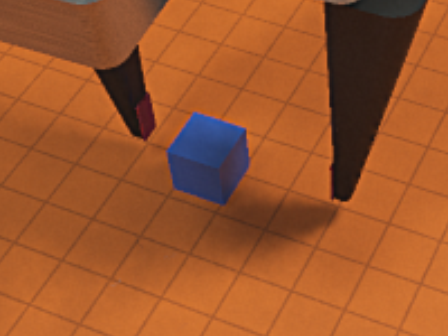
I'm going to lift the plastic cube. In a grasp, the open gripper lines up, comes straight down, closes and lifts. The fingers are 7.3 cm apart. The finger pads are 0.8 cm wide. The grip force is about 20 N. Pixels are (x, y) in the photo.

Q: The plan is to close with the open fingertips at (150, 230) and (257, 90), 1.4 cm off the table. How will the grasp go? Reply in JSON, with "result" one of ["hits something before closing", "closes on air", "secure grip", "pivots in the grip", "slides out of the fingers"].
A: {"result": "secure grip"}
